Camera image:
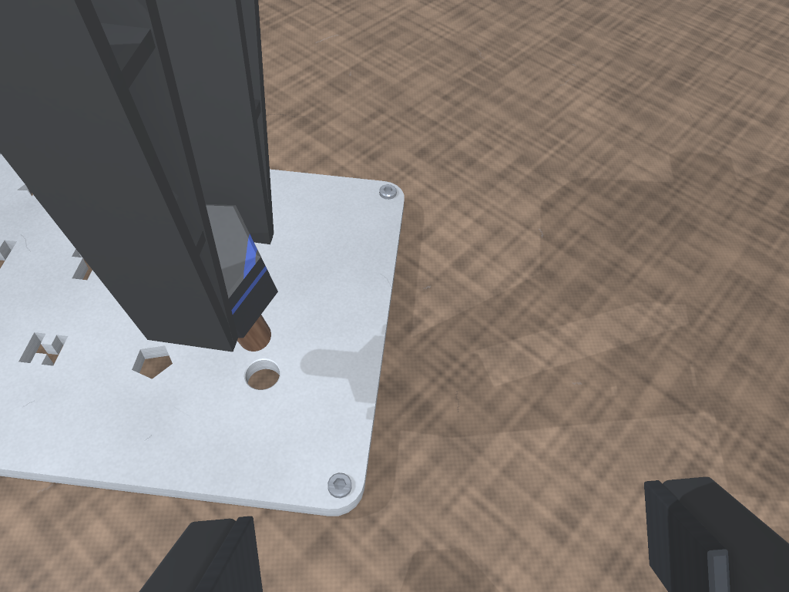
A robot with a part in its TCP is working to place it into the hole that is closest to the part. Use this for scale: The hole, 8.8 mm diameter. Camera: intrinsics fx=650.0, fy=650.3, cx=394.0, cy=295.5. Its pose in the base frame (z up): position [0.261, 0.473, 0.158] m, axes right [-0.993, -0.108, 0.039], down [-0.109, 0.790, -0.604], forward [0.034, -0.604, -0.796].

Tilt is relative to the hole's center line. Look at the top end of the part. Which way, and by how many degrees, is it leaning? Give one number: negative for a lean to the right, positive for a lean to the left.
+7.6°
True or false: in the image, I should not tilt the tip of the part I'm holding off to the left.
False
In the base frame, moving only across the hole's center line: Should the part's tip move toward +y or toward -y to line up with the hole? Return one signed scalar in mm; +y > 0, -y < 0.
-0.9
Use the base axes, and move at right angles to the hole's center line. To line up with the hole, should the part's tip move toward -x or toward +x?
+x
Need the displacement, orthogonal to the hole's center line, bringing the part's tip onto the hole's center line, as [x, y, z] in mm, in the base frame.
[0.8, -0.9, 0.0]
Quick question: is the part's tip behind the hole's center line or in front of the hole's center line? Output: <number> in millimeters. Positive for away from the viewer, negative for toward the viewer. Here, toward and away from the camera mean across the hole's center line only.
-1.1
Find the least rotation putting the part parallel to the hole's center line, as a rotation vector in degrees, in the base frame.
[17, -1, 0]
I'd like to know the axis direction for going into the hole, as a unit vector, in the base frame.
[0.00, 0.00, -1.00]
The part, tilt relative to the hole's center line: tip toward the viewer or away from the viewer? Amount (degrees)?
Away, 15.5°
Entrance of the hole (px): (262, 374)
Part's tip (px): (254, 335)
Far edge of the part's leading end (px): (250, 320)
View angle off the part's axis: 20.7°
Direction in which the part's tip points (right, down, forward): [0.01, 0.34, 0.94]
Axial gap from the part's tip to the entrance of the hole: 19.4 mm
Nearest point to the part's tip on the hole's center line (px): (252, 332)
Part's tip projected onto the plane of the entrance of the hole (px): (264, 377)
